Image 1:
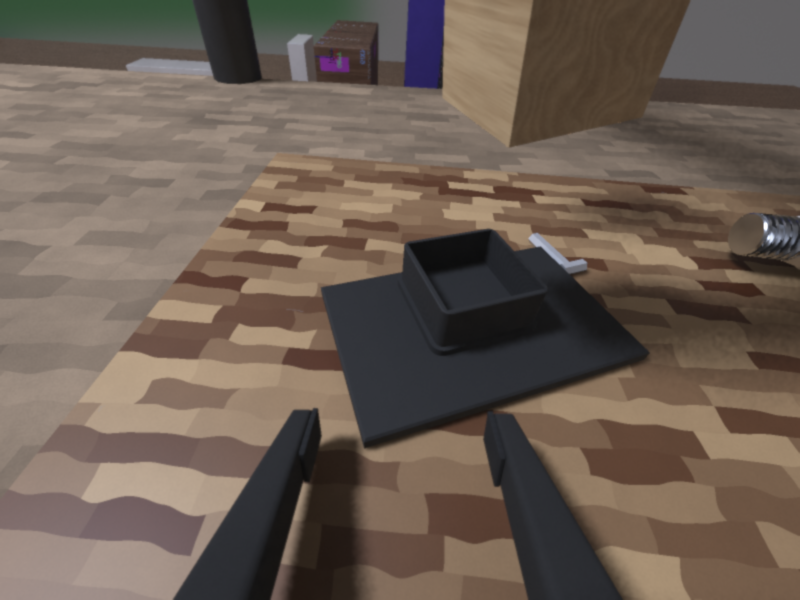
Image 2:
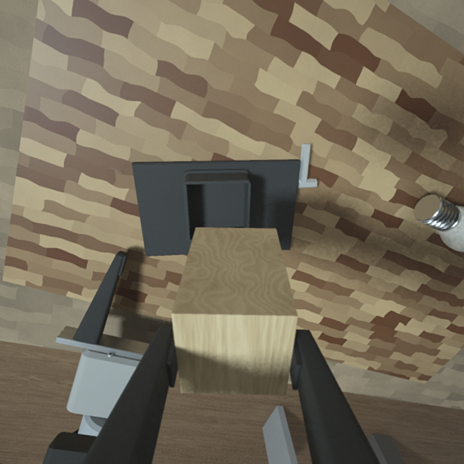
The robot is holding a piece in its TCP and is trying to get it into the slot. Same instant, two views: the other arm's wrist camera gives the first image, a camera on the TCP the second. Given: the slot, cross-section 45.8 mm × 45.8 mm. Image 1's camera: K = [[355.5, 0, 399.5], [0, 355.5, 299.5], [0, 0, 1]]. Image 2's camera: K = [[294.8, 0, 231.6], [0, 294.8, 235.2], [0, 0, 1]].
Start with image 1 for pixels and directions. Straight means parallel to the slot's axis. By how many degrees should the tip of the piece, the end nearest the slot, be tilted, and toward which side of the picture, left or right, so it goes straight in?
5° to the left
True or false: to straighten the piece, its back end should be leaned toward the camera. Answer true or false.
false
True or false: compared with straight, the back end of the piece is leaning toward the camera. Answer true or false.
true
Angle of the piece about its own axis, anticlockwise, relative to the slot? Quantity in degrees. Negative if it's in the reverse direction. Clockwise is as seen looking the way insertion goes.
0
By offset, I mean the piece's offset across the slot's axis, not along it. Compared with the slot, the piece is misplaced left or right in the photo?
Right
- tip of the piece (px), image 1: (533, 106)
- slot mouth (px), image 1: (472, 264)
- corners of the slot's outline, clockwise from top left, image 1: (407, 243), (491, 229), (545, 288), (447, 310)
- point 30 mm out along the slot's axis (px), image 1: (487, 205)
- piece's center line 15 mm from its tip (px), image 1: (544, 51)
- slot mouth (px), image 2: (218, 212)
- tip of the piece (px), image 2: (235, 261)
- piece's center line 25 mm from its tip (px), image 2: (234, 288)
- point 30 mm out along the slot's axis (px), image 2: (220, 229)
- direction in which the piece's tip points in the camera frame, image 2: [0.02, -0.47, 0.88]
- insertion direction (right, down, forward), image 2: [-0.10, -0.47, 0.88]
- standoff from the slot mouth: 65.9 mm
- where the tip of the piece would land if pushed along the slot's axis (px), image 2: (225, 215)
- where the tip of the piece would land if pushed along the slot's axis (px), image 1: (487, 266)
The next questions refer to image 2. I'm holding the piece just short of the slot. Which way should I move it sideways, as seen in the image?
Left.
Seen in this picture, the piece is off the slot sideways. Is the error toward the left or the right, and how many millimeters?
Toward the right, 5.6 mm
